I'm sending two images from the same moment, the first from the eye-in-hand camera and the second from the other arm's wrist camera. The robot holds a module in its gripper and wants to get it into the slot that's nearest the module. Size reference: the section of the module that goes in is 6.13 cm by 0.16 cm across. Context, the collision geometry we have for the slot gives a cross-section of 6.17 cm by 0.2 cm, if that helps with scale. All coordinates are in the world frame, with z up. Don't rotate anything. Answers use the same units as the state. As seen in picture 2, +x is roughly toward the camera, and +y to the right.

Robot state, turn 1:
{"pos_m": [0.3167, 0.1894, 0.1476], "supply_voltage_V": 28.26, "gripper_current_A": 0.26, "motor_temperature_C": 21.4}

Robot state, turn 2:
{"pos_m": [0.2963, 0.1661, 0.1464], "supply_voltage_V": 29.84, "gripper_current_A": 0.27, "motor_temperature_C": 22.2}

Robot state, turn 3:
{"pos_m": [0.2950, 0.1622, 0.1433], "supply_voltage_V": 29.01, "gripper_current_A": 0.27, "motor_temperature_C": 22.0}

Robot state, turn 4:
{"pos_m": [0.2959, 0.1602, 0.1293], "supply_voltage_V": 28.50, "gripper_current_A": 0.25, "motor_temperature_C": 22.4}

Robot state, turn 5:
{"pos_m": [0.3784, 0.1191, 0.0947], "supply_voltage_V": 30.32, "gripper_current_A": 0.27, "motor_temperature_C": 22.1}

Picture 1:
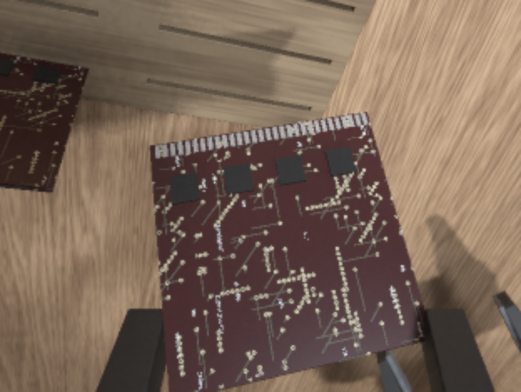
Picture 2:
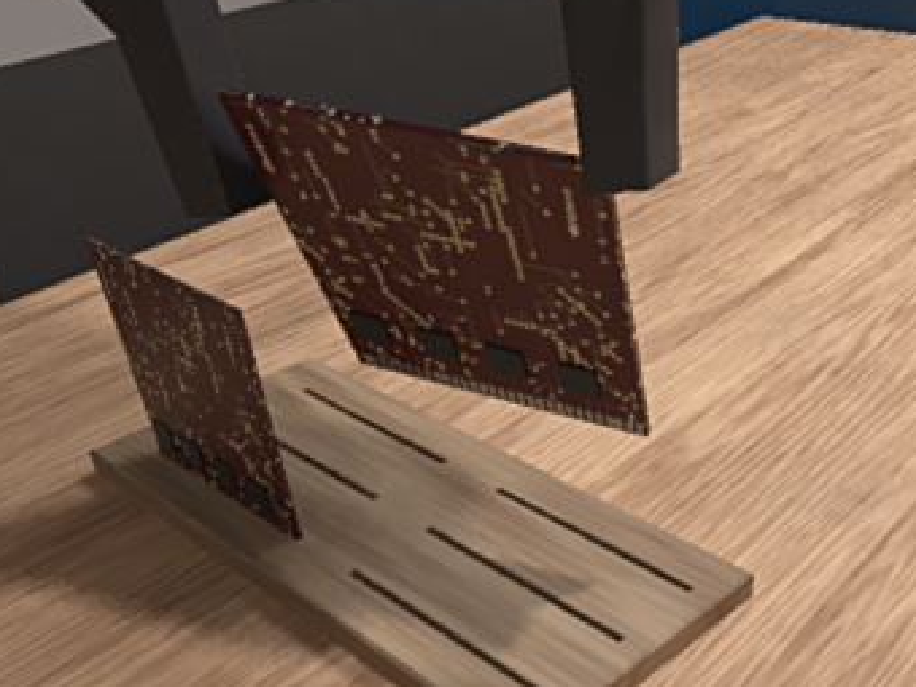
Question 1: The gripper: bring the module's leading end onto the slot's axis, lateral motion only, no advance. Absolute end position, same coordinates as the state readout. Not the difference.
[0.3783, 0.1191, 0.0947]
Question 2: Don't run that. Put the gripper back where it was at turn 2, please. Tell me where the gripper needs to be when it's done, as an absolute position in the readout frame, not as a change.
[0.2963, 0.1661, 0.1464]
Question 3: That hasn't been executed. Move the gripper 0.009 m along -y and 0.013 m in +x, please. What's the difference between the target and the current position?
[0.0130, -0.0090, 0.0000]
